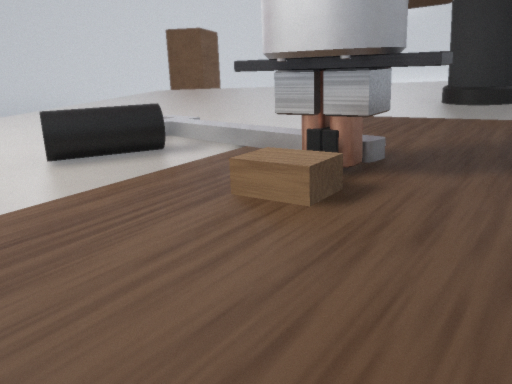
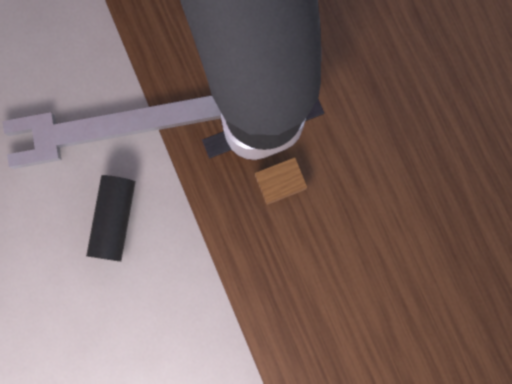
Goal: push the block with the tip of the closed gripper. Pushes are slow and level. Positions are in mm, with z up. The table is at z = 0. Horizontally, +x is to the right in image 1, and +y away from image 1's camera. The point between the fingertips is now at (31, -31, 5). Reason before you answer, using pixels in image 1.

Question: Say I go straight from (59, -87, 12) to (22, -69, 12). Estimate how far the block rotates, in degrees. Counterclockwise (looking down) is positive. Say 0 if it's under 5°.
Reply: Center of mass: (286, 173)
Path: (418, 170) to (323, 164)
Looking along the push, its line passes 7 mm right of the center of mass.
Pushing on the right turns it counterclockwise.
Answer: 16
